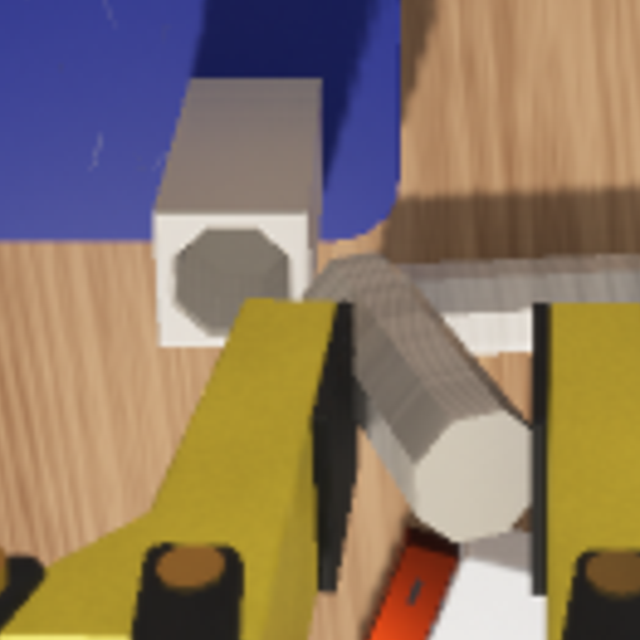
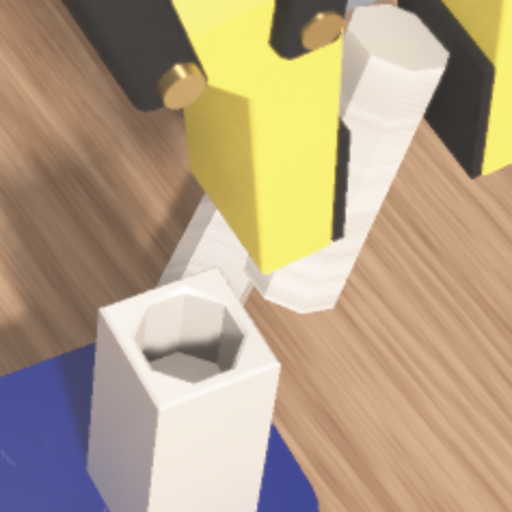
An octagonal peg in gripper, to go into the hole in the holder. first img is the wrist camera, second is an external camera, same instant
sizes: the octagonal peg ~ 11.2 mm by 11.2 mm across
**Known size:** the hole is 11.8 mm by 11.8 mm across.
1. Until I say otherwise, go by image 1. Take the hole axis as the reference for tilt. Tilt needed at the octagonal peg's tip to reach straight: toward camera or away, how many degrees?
Toward, 7°
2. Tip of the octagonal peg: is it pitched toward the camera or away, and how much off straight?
Away, 7°
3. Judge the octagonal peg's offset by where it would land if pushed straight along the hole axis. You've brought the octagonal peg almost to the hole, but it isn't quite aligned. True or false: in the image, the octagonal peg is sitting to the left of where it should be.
False
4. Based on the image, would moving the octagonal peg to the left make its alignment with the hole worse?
No
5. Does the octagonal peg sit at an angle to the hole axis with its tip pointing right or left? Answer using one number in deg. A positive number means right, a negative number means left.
-17
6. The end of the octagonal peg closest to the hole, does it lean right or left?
It leans left.
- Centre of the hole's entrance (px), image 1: (232, 280)
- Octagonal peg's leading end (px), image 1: (355, 306)
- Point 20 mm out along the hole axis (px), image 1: (213, 387)
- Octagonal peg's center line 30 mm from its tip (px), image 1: (457, 446)
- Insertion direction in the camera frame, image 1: [-0.06, -0.31, 0.95]
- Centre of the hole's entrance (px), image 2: (189, 334)
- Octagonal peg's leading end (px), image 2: (291, 278)
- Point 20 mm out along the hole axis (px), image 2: (202, 227)
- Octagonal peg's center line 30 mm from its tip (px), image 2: (382, 76)
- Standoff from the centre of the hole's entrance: 4.5 mm
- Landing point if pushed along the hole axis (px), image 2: (288, 301)
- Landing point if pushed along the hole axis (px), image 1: (356, 283)
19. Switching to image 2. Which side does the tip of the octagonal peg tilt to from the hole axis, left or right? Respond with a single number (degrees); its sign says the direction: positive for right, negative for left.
-12
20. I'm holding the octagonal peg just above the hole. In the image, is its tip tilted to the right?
No
